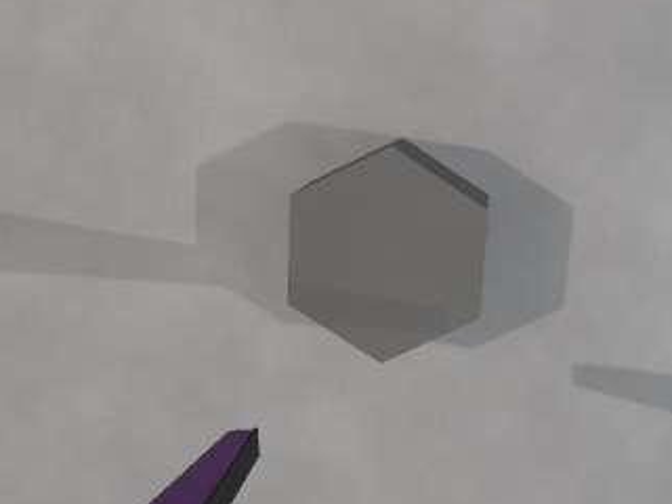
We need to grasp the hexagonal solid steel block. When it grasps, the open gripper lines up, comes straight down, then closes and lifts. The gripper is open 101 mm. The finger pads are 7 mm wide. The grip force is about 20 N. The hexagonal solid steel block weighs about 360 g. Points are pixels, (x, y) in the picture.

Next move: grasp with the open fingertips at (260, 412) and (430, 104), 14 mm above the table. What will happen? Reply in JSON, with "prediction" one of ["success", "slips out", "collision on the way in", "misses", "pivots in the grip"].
{"prediction": "success"}
